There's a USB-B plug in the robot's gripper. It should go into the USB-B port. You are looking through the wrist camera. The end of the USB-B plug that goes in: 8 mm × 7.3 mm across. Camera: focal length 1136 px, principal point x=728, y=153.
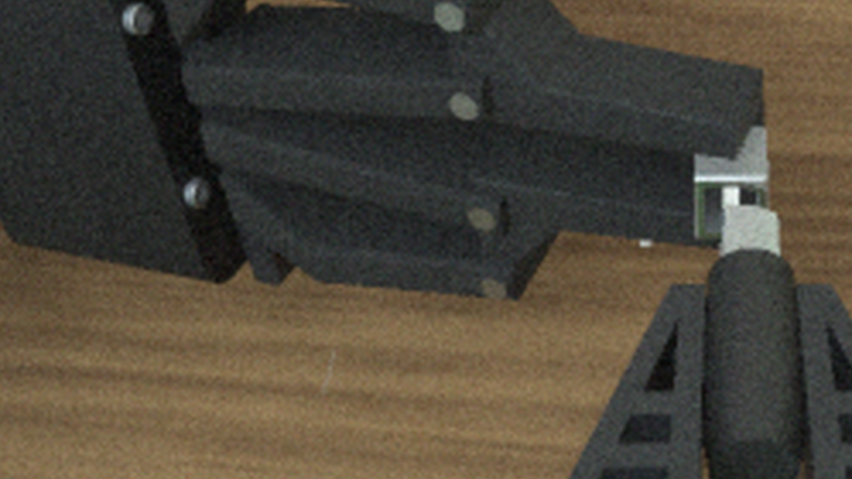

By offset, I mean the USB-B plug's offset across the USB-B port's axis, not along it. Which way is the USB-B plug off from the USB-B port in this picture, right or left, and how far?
Right, 2.5 mm
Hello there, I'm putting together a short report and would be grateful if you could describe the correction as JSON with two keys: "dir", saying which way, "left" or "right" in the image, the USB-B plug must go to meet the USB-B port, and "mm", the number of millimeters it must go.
{"dir": "left", "mm": 2.5}
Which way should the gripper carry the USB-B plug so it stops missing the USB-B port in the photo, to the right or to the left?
It should carry it to the left.
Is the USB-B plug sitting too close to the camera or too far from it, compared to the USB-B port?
Too close
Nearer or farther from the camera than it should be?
nearer
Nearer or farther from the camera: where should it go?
farther
